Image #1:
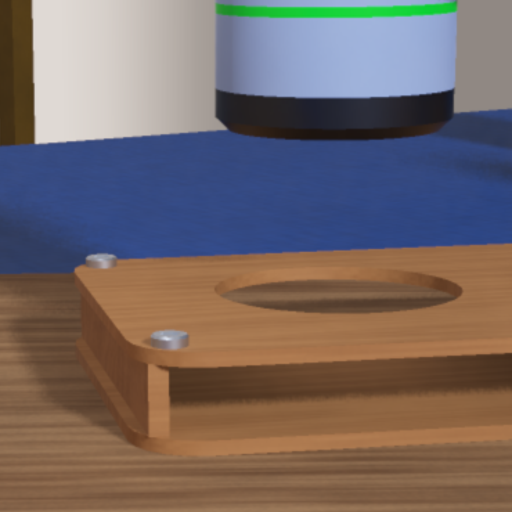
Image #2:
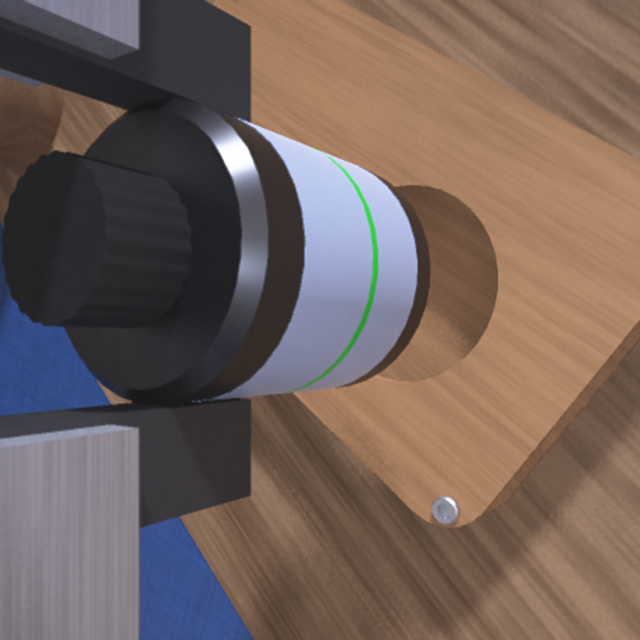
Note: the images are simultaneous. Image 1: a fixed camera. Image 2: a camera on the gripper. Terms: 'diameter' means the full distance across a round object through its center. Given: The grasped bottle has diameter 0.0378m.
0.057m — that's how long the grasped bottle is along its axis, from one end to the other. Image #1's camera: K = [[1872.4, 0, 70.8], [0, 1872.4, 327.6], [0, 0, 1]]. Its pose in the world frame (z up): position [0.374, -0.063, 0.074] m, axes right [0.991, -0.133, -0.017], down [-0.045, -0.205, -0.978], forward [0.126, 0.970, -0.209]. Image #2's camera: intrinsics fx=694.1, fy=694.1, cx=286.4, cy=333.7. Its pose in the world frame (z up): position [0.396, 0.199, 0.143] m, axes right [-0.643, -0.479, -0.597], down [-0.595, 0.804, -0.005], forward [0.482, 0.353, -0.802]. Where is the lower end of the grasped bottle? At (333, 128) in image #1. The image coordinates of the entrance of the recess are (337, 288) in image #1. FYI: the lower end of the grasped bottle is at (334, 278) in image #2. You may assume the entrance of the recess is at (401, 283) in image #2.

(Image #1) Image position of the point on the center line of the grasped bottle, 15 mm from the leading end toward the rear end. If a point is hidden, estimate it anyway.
(334, 33)
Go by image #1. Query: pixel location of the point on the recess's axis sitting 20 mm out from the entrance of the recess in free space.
(339, 166)
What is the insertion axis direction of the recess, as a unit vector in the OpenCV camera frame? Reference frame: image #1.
[0.02, 0.98, 0.21]
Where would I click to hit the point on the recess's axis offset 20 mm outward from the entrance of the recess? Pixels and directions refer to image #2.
(350, 276)
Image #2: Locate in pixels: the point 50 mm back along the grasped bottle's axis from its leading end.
(100, 245)
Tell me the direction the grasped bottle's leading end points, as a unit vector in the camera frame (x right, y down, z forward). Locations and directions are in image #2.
[0.60, 0.01, 0.80]
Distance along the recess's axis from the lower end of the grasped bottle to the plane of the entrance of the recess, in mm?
26.2 mm
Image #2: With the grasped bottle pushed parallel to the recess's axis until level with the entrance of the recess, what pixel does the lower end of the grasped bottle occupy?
(404, 287)
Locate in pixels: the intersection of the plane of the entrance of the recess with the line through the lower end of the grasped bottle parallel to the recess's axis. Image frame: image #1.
(331, 288)
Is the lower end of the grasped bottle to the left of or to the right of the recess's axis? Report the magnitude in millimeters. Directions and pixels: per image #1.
left, 1.0 mm
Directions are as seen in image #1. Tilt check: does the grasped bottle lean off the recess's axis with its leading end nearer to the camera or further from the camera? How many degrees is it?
0°
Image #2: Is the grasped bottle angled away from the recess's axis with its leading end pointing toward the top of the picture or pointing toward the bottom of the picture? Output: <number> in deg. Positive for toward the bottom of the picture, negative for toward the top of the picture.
0
